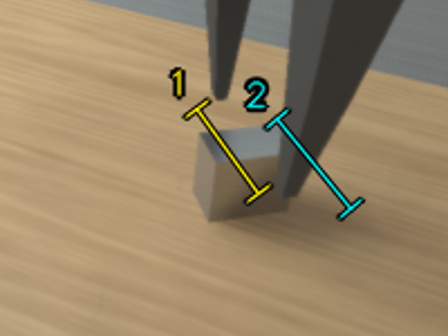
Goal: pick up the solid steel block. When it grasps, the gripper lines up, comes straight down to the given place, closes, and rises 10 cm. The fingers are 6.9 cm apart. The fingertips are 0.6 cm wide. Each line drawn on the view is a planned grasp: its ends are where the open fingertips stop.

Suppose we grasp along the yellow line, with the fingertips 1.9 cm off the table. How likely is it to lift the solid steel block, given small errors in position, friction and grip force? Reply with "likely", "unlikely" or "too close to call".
likely
